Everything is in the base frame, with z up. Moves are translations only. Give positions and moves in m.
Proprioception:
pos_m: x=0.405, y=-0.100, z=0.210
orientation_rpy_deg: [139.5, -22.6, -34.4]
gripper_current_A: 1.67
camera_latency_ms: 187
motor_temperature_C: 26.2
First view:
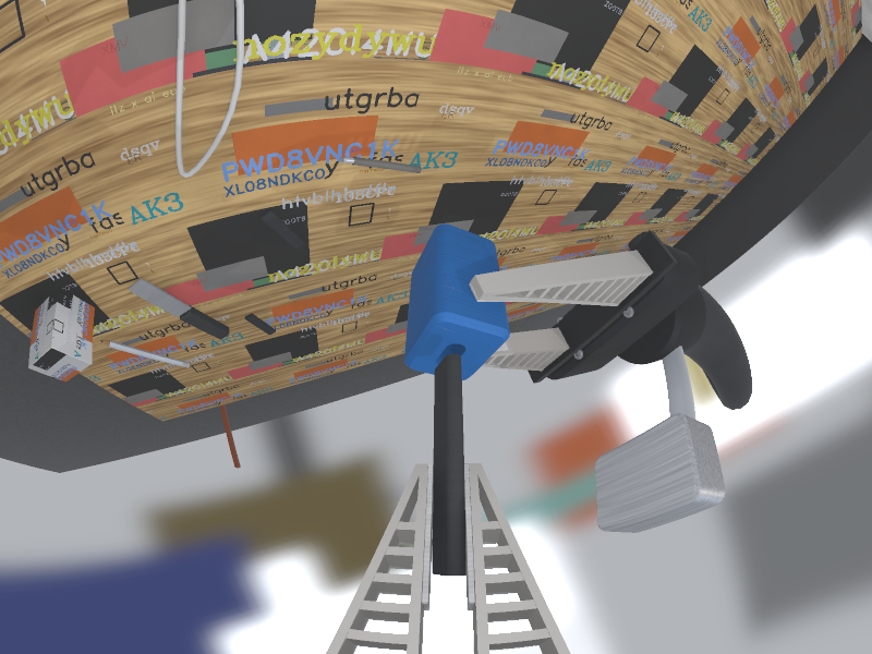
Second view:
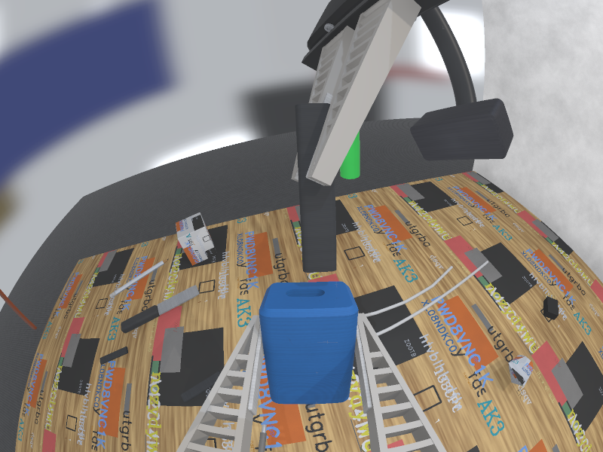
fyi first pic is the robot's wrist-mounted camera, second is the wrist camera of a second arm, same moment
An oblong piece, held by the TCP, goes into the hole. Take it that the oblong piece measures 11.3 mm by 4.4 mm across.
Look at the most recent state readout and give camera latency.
187 ms
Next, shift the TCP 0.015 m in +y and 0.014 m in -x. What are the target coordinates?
x=0.391, y=-0.085, z=0.210
